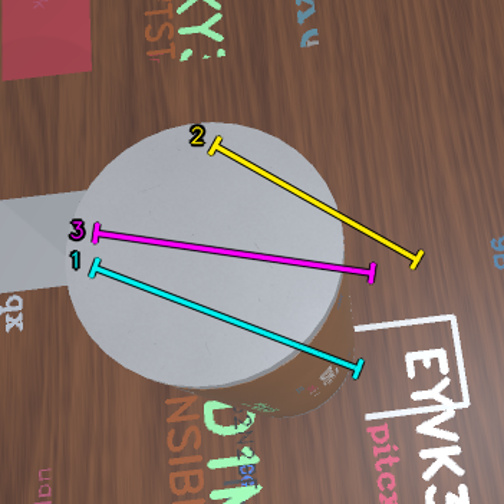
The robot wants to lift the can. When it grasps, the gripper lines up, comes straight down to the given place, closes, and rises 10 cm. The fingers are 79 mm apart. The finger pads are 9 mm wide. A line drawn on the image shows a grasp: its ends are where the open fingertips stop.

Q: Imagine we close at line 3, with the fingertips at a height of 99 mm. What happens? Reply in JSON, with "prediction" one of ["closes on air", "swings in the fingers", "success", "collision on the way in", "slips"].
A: {"prediction": "success"}
